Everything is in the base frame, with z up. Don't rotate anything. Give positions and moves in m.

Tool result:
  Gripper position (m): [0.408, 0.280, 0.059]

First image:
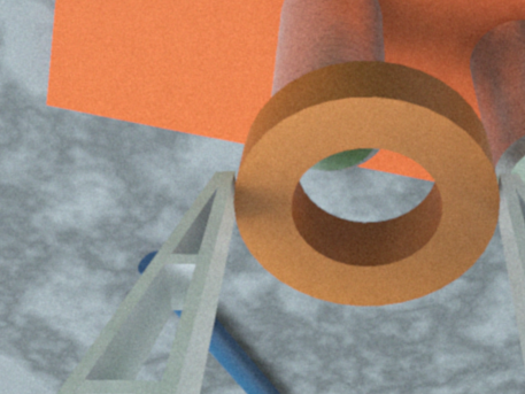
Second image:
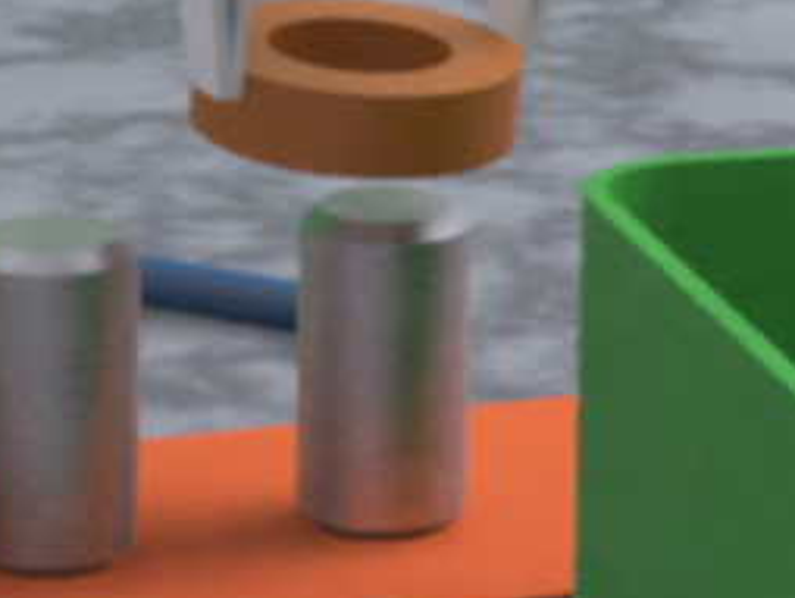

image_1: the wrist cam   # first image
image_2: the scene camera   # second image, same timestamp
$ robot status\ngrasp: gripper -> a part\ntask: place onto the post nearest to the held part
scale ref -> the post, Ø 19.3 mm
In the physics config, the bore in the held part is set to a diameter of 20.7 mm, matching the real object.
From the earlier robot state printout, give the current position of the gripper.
[0.408, 0.280, 0.059]
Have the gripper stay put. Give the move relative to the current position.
[0.000, 0.000, 0.000]
